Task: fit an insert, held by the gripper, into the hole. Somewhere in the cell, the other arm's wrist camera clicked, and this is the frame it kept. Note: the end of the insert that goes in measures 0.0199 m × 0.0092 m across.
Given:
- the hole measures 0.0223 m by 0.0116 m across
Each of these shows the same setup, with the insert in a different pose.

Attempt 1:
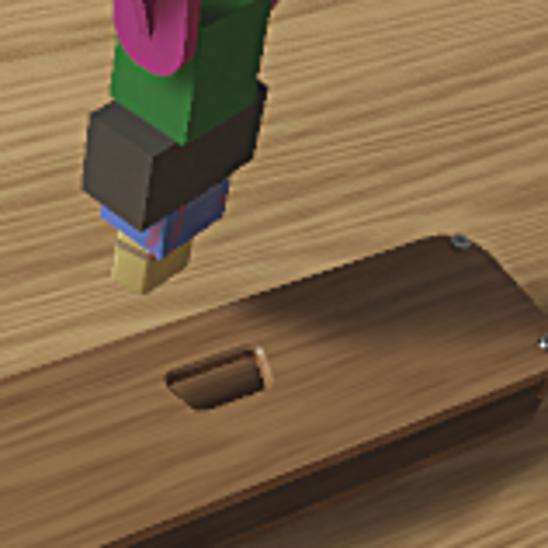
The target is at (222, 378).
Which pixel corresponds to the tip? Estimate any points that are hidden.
(153, 270)

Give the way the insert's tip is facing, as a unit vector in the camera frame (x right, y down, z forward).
[-0.13, 0.76, 0.63]

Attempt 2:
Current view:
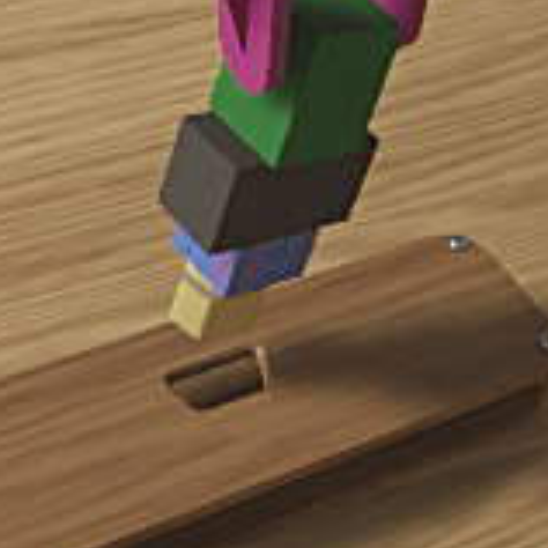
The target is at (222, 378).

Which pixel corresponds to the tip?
(215, 320)

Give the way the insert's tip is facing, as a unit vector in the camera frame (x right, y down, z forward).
[-0.25, 0.81, 0.54]

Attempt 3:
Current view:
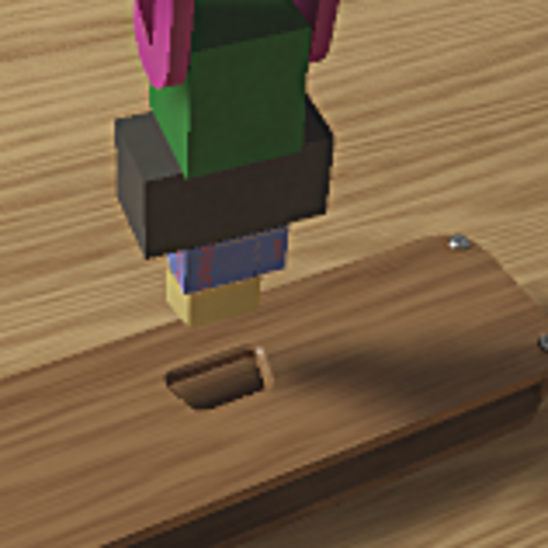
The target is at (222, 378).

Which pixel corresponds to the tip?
(216, 304)

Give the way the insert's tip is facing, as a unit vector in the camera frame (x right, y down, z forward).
[-0.01, 0.73, 0.69]

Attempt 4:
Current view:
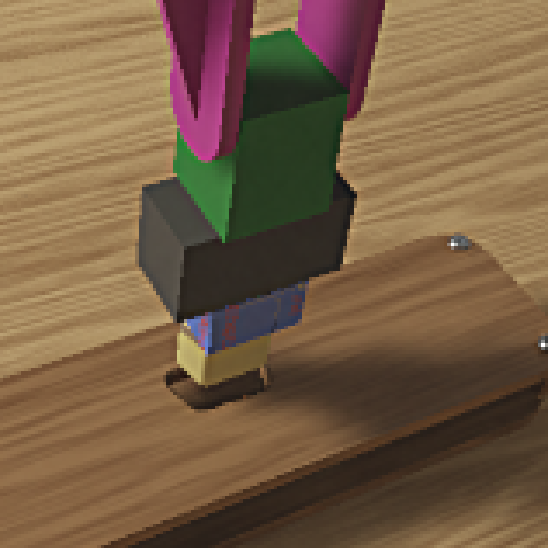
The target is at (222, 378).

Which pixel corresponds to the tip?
(225, 361)

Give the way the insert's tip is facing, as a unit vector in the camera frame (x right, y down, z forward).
[-0.07, 0.75, 0.66]

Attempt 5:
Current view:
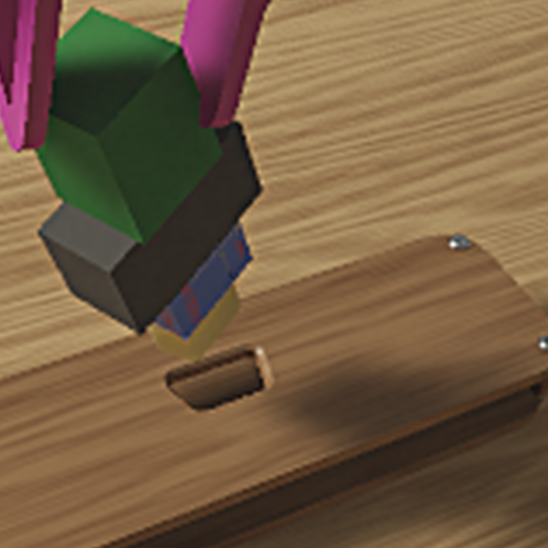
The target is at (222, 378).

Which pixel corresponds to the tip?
(204, 325)

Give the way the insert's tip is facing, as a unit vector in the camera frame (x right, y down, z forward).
[0.24, 0.62, 0.75]

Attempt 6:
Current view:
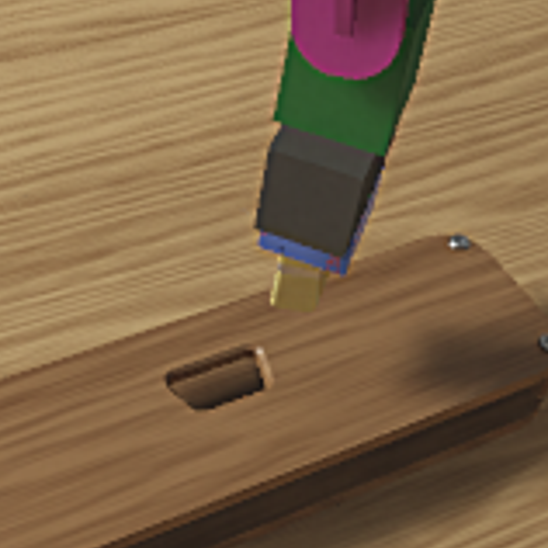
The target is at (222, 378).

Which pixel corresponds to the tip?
(304, 281)

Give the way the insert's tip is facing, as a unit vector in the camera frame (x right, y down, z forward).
[-0.09, 0.72, 0.68]
